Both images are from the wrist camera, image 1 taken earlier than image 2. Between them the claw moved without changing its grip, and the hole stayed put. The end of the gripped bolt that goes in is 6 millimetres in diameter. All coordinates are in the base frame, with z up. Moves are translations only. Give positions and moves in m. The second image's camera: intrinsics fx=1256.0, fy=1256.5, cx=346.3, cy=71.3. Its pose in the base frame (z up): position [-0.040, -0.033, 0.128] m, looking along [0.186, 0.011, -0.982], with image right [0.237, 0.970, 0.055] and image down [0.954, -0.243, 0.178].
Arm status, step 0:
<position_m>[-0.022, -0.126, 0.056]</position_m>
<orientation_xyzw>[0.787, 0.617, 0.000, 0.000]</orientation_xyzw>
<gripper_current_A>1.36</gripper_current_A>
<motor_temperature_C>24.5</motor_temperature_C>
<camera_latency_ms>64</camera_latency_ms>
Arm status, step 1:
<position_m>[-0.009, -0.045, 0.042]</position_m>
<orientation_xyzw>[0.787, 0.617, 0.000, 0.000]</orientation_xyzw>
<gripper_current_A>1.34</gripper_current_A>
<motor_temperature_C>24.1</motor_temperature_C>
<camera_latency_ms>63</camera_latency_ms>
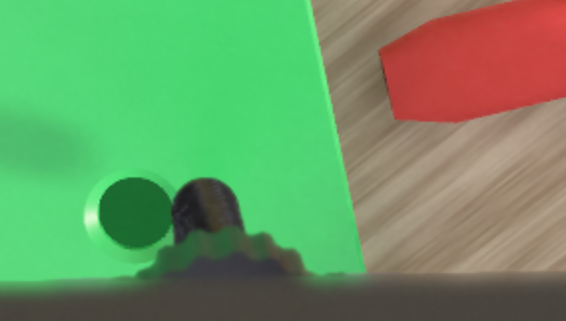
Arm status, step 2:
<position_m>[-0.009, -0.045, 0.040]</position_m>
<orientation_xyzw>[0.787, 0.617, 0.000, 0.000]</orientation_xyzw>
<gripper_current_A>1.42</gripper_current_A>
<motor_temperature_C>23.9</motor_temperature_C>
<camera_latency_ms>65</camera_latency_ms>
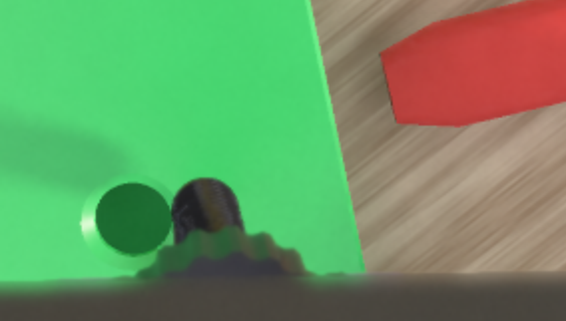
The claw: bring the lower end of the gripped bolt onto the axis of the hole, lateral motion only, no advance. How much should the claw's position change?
[0.001, -0.007, 0.000]
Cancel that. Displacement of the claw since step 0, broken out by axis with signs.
[0.013, 0.081, -0.016]
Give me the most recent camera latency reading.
65 ms
